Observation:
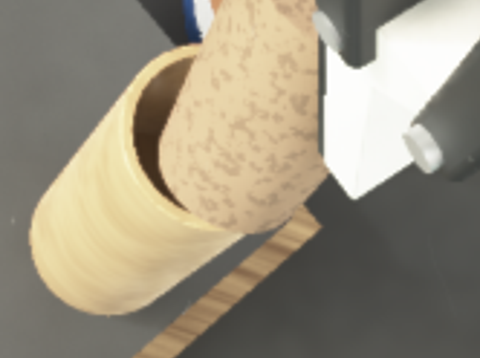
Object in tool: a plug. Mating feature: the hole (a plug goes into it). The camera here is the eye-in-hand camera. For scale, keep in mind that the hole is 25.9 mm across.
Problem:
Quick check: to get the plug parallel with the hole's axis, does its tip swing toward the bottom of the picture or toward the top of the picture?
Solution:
up
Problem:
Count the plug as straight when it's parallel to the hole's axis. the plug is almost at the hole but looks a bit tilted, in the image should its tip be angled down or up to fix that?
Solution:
its tip should be angled up.
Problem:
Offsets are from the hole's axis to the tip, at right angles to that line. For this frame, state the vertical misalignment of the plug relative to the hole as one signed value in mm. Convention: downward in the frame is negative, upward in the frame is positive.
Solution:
-6.5 mm
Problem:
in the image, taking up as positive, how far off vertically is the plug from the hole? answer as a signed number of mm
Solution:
-6.5 mm
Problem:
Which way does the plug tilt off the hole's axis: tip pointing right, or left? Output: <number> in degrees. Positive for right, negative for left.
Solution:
-4
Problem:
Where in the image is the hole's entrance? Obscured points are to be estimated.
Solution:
(215,135)
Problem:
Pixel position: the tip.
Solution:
(231,168)
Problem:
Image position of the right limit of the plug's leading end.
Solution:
(301,178)
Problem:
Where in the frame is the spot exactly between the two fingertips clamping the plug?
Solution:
(315,39)
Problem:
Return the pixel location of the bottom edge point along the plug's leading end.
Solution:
(240,232)
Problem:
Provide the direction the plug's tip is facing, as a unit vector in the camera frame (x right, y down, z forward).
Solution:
[-0.39, 0.56, 0.73]
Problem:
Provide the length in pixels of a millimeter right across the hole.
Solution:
6.4
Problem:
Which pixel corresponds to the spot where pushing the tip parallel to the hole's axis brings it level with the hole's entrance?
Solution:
(220,177)
